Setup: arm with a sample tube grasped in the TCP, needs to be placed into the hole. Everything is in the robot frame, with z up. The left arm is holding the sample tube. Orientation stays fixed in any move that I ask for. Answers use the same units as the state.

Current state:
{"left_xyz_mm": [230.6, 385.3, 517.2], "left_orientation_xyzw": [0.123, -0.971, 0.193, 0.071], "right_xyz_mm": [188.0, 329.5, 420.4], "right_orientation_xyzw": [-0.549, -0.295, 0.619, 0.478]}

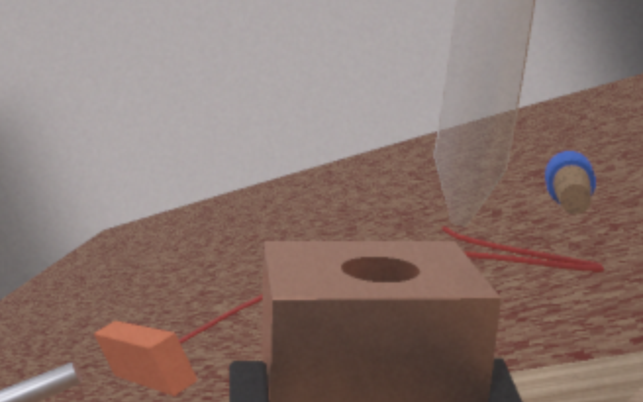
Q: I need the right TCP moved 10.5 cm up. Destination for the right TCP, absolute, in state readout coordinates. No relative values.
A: [188.0, 329.5, 525.4]
